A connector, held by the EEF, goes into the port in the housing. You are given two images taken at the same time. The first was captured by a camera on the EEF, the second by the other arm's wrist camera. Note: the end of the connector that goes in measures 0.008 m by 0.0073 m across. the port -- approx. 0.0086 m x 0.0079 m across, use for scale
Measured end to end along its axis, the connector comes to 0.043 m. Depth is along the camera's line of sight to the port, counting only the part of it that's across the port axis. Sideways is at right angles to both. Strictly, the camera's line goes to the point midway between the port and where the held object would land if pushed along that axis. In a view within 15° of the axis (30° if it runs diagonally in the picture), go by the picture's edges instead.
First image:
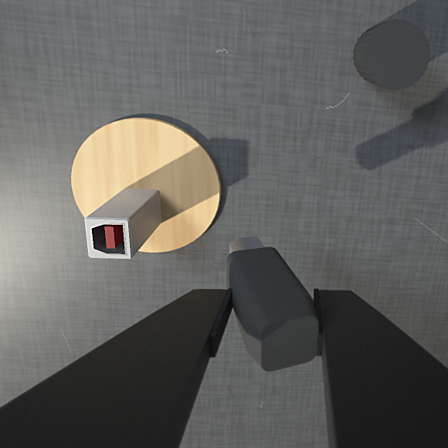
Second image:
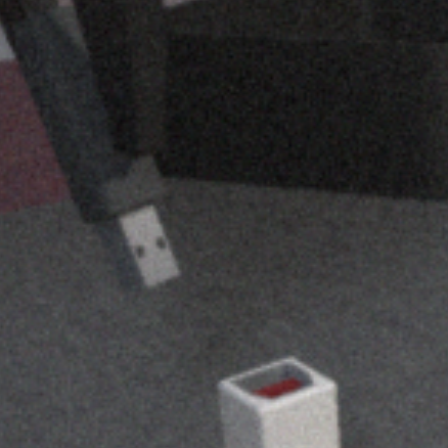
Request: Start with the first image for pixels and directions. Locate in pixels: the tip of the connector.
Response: [243, 251]

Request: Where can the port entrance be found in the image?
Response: [108, 239]

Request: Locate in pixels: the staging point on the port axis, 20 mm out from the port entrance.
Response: [63, 282]

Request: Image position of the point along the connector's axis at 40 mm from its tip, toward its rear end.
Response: [285, 334]

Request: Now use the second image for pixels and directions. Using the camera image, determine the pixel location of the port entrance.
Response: [276, 381]

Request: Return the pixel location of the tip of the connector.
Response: [155, 283]

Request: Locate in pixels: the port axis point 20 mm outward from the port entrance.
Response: [264, 242]

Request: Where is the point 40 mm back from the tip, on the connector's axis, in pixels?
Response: [54, 32]

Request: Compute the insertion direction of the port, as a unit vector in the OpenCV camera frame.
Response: [0.01, 0.93, 0.36]

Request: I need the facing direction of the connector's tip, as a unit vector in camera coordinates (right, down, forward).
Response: [0.31, 0.93, 0.20]

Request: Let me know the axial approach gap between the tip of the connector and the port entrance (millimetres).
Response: 3.6 mm

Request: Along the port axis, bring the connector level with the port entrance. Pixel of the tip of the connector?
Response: [157, 304]

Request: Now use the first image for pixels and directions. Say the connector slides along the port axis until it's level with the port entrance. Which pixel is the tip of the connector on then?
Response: [245, 244]

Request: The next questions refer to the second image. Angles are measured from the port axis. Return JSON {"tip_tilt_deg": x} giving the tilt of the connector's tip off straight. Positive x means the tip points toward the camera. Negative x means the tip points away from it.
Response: {"tip_tilt_deg": 13.0}

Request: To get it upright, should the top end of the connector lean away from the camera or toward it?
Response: toward

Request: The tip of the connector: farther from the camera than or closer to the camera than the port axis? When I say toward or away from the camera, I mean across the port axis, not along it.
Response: Farther

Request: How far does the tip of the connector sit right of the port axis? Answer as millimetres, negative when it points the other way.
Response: -15.4

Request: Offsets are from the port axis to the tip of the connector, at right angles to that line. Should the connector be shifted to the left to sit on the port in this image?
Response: No
